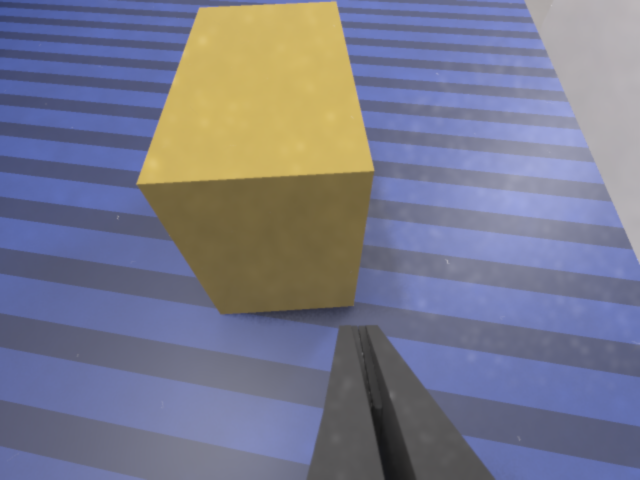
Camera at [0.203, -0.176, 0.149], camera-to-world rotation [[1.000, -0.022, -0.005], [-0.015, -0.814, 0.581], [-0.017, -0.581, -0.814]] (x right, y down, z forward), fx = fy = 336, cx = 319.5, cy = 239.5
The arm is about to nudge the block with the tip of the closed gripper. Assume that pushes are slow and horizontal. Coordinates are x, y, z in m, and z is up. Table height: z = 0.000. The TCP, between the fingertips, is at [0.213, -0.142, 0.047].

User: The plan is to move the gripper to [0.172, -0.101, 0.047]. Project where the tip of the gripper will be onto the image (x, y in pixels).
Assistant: [240, 235]

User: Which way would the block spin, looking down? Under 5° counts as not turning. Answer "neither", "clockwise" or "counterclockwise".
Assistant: clockwise

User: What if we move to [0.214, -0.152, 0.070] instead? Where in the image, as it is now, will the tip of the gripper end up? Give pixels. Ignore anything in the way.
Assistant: [373, 349]

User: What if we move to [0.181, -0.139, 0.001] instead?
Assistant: [272, 372]

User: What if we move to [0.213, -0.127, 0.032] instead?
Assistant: [351, 314]

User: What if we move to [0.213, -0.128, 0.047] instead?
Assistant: [354, 300]

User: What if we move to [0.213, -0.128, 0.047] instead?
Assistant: [354, 298]
